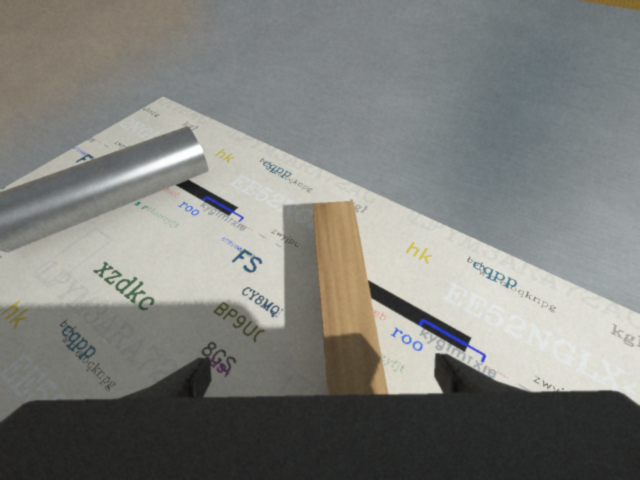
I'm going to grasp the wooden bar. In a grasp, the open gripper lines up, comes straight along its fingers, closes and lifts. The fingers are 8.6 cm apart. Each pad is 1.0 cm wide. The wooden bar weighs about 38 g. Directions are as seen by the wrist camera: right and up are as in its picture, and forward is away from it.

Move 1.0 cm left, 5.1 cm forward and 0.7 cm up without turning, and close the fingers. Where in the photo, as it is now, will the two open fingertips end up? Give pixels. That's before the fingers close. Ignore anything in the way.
[220, 322] and [383, 319]

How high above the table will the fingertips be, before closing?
0.7 cm

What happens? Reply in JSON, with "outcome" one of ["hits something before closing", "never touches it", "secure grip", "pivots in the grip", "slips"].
{"outcome": "secure grip"}

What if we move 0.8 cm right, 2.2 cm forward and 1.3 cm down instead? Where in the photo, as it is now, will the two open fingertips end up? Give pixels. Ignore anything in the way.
[243, 380] and [436, 376]
